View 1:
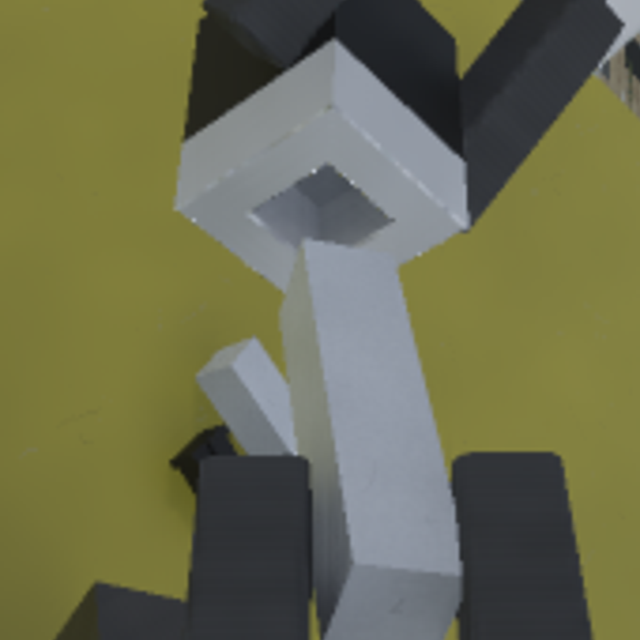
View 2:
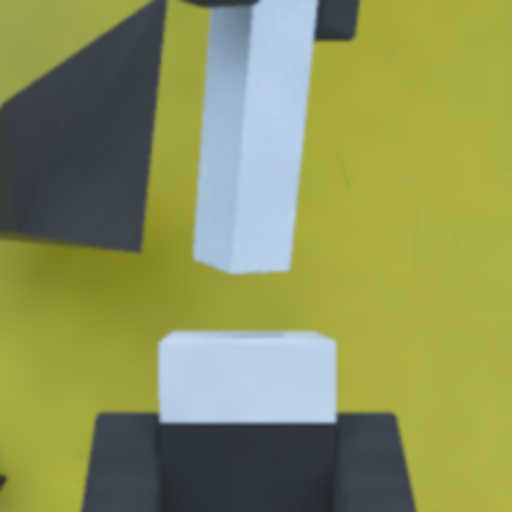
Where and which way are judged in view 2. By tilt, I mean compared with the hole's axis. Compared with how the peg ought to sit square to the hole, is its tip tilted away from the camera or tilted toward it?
Away from the camera
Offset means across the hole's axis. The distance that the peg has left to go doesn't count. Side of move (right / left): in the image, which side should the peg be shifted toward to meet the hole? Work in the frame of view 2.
Right
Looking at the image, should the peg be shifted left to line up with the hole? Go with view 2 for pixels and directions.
No
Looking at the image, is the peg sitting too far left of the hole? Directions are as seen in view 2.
Yes
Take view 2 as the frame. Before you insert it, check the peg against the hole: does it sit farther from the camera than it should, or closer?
Closer
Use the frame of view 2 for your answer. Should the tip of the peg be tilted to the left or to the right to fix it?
The tip should be tilted to the right.
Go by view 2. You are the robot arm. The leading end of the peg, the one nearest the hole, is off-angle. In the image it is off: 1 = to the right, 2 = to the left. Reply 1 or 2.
2
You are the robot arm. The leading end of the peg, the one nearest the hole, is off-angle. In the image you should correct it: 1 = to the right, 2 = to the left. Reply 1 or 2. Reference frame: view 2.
1
